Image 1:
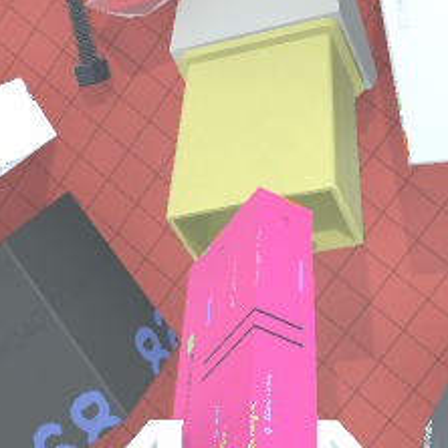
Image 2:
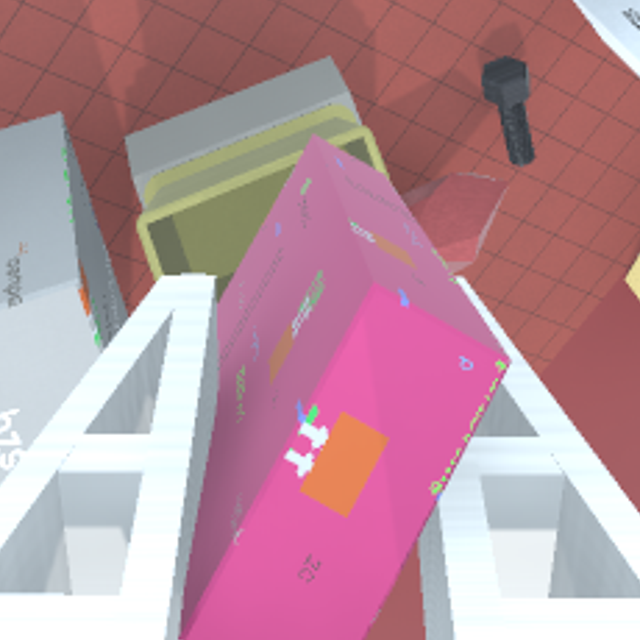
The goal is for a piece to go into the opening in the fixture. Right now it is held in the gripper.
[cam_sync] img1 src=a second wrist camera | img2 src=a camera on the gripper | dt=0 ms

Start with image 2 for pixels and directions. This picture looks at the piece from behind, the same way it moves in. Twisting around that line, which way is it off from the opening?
Counterclockwise.
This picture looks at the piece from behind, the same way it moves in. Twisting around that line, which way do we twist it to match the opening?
Clockwise.
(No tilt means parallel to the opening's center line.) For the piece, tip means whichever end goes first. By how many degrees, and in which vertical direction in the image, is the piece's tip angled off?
6° up
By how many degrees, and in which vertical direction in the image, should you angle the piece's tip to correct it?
6° down
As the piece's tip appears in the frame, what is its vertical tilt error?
Tip tilted up
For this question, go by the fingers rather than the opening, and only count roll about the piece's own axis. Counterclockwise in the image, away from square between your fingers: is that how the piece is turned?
No
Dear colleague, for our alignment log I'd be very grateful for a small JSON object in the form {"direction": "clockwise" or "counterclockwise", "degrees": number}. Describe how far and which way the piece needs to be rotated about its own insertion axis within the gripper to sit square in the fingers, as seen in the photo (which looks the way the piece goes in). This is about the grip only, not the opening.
{"direction": "counterclockwise", "degrees": 29}
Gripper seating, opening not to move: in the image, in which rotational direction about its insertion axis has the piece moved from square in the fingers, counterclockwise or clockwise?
Clockwise
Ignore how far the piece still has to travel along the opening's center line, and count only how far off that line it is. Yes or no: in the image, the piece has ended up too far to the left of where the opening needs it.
No
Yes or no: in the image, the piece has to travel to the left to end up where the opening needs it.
Yes
